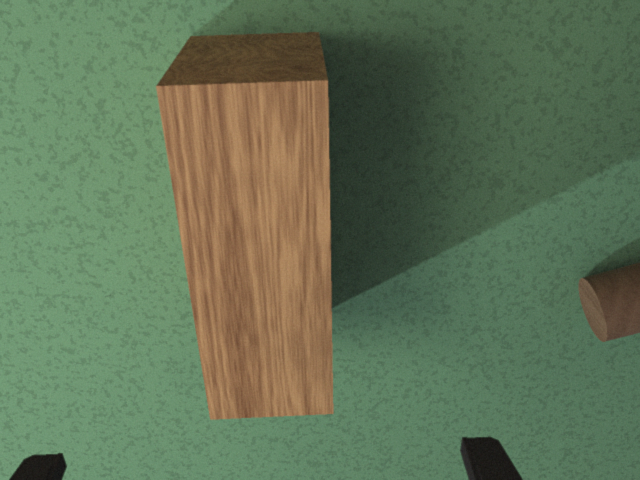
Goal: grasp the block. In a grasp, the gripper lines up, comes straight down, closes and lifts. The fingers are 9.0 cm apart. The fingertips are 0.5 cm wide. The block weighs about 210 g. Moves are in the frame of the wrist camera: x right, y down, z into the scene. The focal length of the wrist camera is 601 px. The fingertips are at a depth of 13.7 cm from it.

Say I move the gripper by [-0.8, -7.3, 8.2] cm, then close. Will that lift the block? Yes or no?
Yes
